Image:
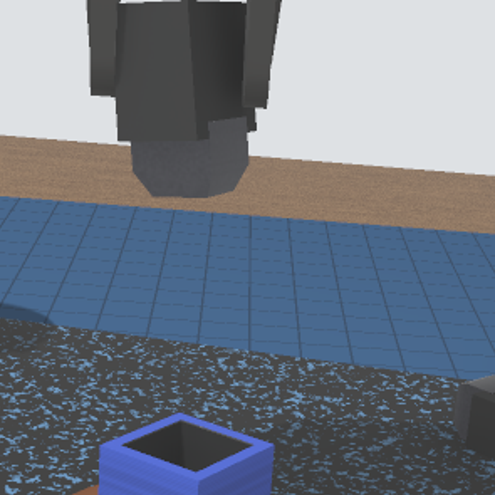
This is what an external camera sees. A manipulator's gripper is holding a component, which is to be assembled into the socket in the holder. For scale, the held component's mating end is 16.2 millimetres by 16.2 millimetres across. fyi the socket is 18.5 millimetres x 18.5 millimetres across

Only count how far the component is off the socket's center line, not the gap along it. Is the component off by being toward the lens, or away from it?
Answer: Away from the lens, 2.4 mm.
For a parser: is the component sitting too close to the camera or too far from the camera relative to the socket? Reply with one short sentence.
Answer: It is too far from the camera.
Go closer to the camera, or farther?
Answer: Closer.
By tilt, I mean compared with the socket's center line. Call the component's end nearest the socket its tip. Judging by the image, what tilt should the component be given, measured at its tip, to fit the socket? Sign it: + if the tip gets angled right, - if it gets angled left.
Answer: -7°
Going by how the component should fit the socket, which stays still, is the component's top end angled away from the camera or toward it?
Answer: The top end is angled 7 degrees away from the camera.
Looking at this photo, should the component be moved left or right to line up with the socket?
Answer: It should be moved right.
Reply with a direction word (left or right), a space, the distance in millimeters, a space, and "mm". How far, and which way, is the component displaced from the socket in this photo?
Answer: left 1.5 mm
